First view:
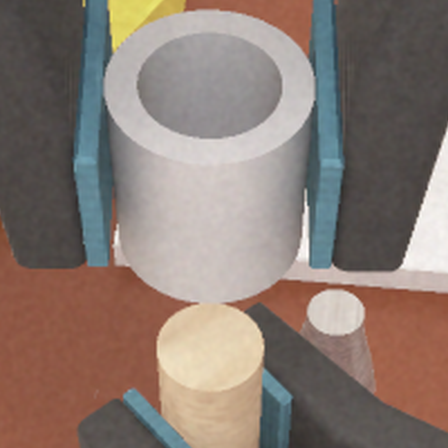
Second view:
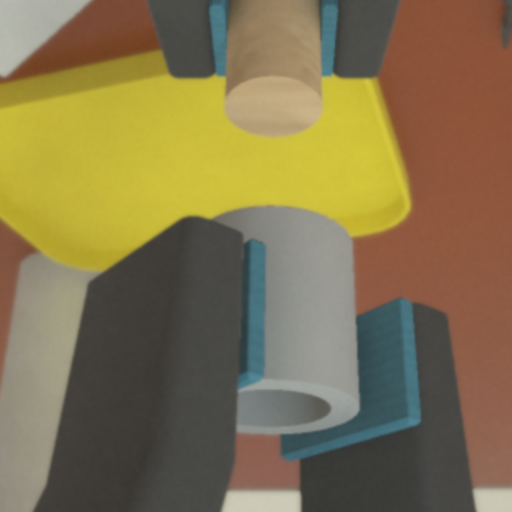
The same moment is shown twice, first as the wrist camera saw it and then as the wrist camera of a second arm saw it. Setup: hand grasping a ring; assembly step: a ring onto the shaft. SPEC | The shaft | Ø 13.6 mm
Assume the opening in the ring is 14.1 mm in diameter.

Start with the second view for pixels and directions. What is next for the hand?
It's lined up and straight, so slide it straight on.
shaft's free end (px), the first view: (210, 346)
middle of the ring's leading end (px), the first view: (210, 231)
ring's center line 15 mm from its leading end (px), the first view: (210, 131)
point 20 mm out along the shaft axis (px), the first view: (208, 241)
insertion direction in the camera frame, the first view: [-0.02, 0.45, 0.89]
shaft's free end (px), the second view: (273, 108)
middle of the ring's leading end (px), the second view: (271, 246)
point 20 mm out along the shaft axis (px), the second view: (272, 234)
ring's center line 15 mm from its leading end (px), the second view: (270, 358)
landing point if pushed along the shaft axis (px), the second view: (272, 107)
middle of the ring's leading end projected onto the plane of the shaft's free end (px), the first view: (211, 346)
